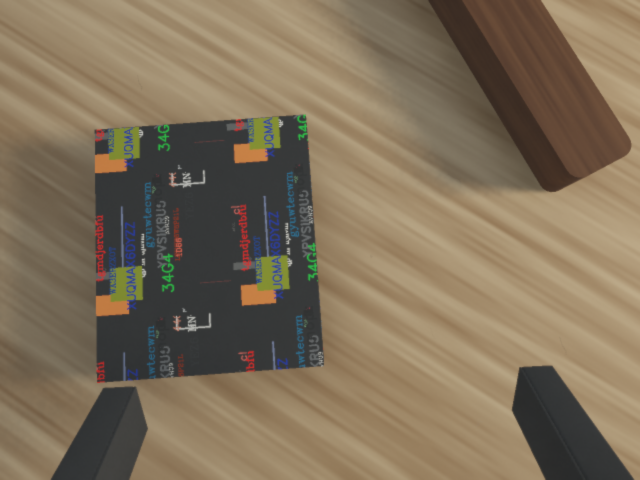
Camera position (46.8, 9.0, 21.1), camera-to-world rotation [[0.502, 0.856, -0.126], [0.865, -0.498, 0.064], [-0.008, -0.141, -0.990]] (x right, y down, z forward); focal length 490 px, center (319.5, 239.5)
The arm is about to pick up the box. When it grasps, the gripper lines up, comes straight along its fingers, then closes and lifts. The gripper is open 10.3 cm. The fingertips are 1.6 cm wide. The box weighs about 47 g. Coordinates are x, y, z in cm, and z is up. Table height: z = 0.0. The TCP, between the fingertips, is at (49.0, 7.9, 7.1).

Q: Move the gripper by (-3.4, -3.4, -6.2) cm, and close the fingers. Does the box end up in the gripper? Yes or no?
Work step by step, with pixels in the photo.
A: Open fingertips: (87, 346) and (340, 333)
Their height above the table: 0.9 cm
Way in: clear.
The fingers overlap it by 1.8 cm from their tips.
Width at the pads: 8.5 cm
Once gripped, the pads press on it head-on.
Weight: about 47 g
Center of mass: (211, 247)
The pads can hold that.
Answer: Yes

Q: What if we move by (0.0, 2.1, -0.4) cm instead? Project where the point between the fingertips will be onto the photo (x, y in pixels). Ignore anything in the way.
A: (392, 357)

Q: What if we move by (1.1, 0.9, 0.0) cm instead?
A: (376, 419)

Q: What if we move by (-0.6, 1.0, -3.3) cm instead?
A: (345, 350)

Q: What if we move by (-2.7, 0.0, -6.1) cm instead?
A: (293, 311)

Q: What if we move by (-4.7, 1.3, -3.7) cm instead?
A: (293, 247)
